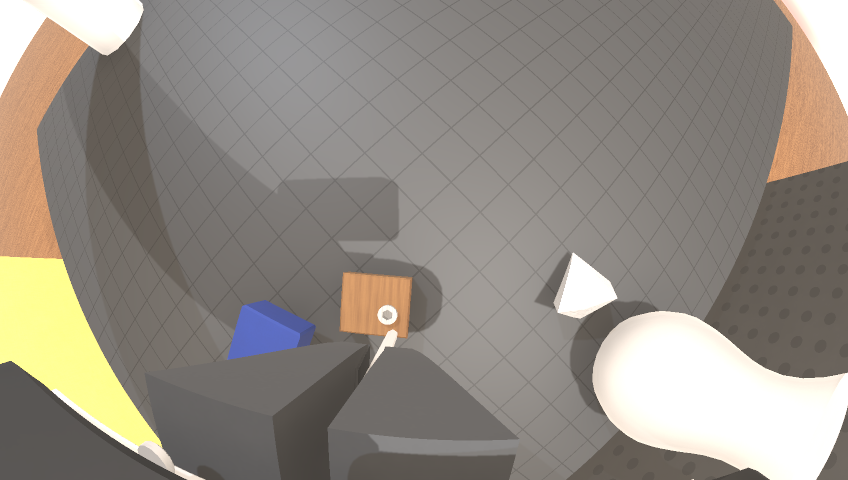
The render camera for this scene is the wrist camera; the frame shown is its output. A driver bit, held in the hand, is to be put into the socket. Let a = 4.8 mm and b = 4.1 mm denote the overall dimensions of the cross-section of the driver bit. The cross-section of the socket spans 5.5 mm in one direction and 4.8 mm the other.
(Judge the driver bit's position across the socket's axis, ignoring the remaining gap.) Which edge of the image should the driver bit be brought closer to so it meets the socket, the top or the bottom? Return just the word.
top
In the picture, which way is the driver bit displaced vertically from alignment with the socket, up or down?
Down
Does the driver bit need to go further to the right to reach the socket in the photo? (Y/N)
N
